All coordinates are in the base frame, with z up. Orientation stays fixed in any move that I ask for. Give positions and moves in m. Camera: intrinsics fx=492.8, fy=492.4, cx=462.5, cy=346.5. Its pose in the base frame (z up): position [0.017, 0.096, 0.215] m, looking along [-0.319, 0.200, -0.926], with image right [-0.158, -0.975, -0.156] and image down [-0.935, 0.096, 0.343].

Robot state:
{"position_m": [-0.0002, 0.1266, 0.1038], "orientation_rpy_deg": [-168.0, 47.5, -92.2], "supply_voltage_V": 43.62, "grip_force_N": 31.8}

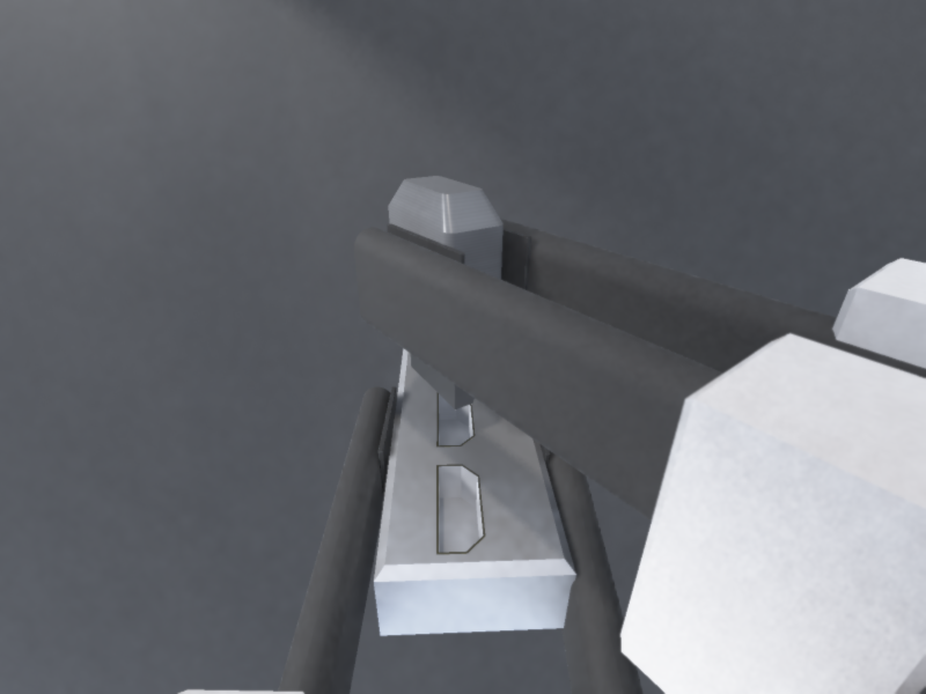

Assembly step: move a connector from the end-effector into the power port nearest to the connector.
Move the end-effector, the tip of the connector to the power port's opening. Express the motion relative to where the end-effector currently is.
[-0.0106, -0.0002, -0.0021]

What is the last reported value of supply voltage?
43.62 V
